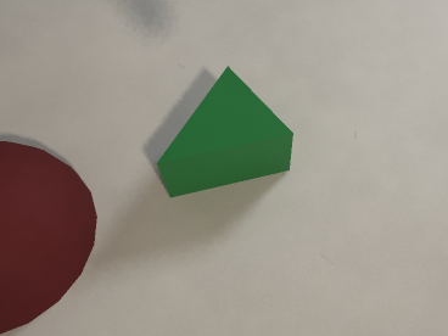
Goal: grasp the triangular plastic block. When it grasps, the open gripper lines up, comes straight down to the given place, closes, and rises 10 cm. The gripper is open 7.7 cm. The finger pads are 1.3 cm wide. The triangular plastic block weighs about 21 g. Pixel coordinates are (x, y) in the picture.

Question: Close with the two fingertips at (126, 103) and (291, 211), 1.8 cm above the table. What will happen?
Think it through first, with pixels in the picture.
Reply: Way in: clear.
The fingers overlap it by 0.9 cm from their tips.
Width at the pads: 2.0 cm
Once gripped, the pads press on it about 25° from head-on.
Weight: about 21 g
Center of mass: (229, 139), 1.2 cm horizontally from the middle of where it's gripped
The pads can hold that.
Answer: It's held firmly, and lifts cleanly.
